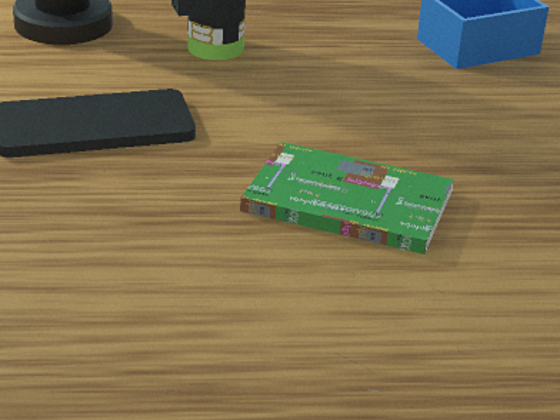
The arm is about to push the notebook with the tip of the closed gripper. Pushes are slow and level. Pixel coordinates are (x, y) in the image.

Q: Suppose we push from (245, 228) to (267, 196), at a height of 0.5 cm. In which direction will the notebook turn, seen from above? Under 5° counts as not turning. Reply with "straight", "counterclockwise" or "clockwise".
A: clockwise

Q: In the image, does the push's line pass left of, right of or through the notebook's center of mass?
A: Left of it

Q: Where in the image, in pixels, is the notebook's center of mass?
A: (348, 194)

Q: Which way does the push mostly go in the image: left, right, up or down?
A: up
